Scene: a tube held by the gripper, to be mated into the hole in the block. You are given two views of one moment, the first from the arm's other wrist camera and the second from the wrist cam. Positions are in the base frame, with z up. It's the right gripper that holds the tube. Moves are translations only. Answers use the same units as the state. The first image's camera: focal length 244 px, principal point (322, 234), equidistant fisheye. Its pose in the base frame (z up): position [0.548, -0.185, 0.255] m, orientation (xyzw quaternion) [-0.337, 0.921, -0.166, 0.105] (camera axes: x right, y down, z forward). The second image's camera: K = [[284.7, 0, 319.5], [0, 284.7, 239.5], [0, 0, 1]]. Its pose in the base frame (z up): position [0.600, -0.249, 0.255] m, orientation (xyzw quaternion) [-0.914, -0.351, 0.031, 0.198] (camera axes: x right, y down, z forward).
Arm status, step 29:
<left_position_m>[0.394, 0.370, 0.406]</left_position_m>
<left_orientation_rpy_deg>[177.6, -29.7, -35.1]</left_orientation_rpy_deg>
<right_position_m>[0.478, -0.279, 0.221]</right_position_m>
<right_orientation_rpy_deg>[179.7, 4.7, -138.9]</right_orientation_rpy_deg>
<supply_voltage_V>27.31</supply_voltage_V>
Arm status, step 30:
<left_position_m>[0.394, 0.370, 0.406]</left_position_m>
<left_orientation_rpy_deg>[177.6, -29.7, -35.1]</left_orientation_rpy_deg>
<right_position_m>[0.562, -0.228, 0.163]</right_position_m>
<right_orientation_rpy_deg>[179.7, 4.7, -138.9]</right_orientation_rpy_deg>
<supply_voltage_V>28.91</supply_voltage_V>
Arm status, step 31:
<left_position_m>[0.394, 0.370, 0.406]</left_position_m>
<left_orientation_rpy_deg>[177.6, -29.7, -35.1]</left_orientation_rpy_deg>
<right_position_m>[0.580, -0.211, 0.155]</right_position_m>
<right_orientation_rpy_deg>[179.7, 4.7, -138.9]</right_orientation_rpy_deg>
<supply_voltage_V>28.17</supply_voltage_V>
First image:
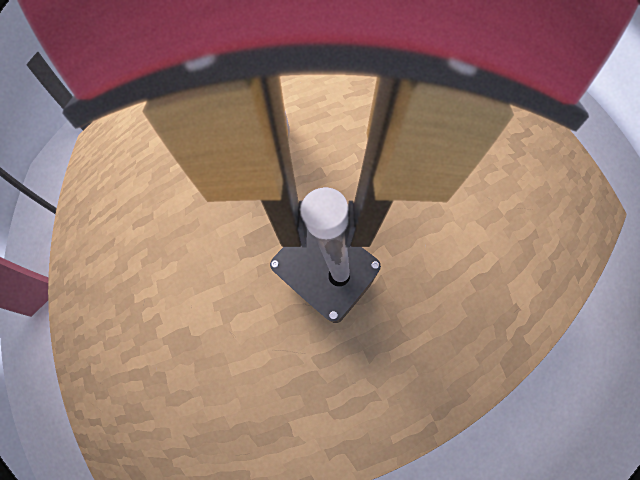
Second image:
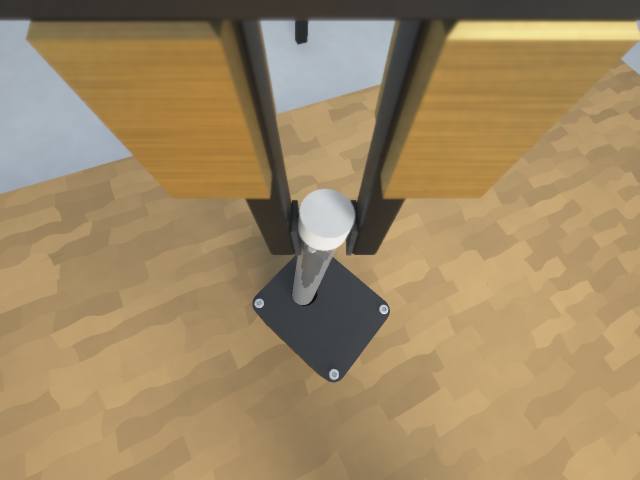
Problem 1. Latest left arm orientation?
[177.6, -29.7, -35.1]
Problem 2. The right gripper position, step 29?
[0.478, -0.279, 0.221]
